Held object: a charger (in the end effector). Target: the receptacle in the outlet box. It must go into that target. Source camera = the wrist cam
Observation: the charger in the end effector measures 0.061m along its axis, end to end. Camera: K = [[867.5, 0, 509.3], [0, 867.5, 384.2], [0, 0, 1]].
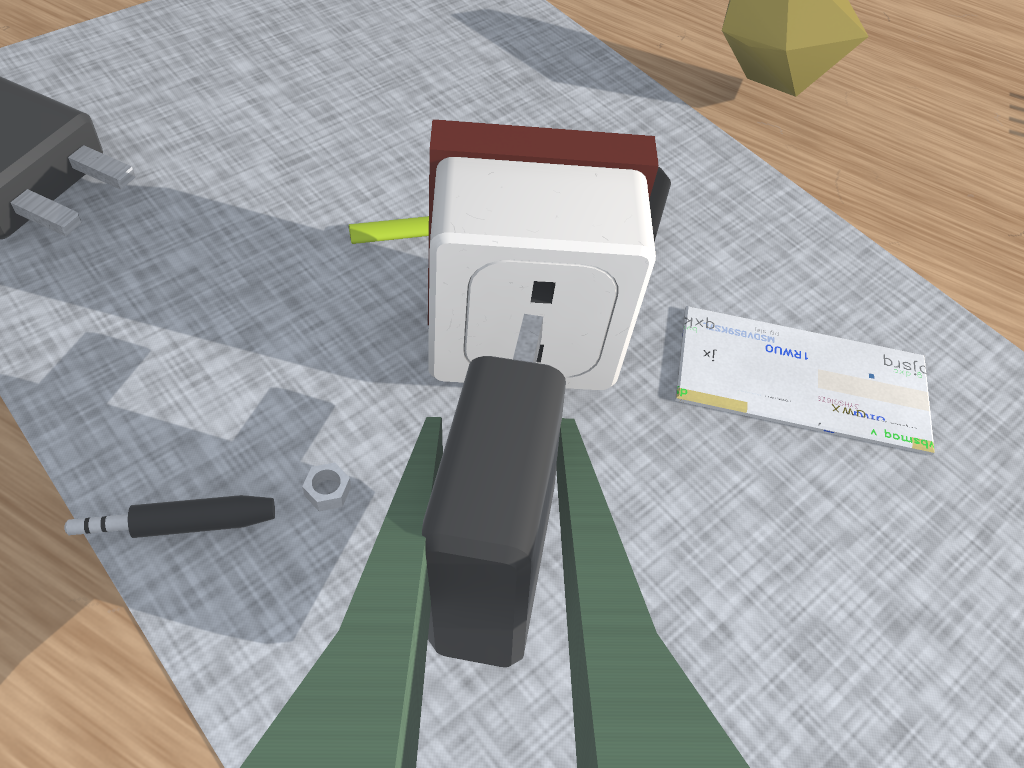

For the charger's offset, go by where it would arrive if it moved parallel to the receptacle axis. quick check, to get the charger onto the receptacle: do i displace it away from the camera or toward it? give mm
away from the camera, 3.8 mm

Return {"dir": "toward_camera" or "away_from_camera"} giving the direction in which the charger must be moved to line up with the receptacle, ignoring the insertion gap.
{"dir": "away_from_camera"}

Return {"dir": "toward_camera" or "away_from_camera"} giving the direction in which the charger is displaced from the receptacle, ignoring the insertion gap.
{"dir": "toward_camera"}

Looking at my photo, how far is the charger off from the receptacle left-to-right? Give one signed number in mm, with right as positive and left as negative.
-1.5 mm

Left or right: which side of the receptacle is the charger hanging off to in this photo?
left

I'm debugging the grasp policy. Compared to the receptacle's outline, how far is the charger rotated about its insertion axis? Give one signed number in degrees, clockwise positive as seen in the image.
-4.0°

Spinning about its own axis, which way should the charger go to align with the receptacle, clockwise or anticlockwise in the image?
It should go clockwise.

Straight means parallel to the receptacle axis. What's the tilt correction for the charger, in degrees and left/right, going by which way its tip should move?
9.8° left

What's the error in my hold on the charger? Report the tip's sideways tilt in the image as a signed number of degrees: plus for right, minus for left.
9.8°

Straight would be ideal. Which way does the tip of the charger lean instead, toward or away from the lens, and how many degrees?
Away from the lens, 6.0°

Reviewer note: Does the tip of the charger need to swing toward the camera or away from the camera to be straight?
The tip needs to swing 6.0° toward the camera.
